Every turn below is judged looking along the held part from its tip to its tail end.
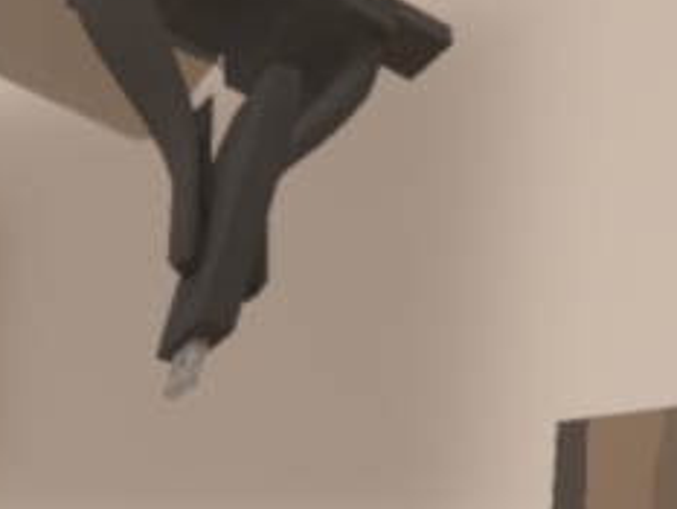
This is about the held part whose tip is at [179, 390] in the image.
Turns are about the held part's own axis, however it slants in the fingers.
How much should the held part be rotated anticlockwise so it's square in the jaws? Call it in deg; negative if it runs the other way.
-15
